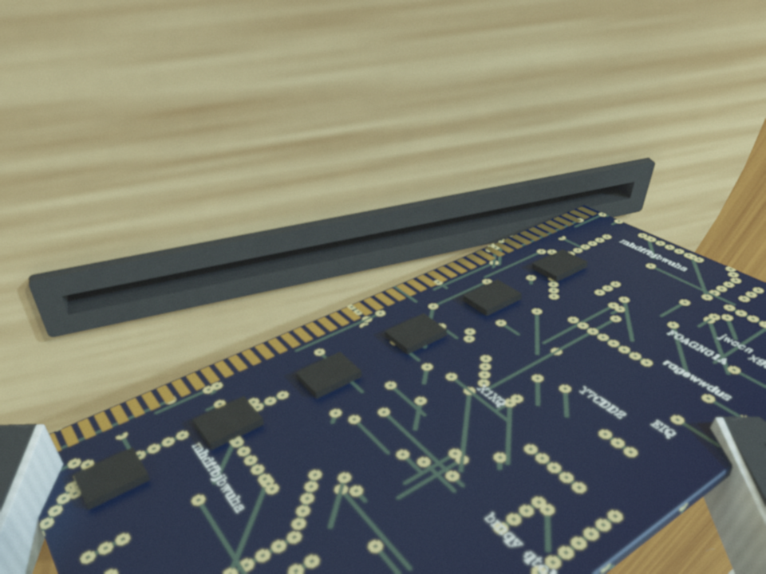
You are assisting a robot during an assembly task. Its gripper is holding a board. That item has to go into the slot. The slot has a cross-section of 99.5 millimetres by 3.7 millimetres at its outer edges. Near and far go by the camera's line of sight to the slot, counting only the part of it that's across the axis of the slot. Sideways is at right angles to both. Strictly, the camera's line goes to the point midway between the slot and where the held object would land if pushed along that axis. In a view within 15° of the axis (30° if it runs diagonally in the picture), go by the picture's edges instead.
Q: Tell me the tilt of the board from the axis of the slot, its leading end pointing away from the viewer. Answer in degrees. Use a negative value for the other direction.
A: 1
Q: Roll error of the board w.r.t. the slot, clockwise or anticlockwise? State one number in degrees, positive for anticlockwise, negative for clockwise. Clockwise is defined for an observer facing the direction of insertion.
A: 0
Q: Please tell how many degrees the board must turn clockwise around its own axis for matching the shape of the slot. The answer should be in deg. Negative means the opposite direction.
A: 0
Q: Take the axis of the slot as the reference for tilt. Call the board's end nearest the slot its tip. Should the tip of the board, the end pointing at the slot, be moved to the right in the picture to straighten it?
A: Yes
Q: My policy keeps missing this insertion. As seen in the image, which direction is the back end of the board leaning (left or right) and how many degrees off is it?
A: Right, 17 degrees
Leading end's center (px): (358, 305)
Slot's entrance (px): (381, 241)
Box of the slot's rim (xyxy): [66, 182, 631, 313]
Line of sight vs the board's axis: 44°
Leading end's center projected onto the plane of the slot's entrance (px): (331, 253)
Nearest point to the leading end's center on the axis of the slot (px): (412, 290)
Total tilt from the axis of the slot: 17°
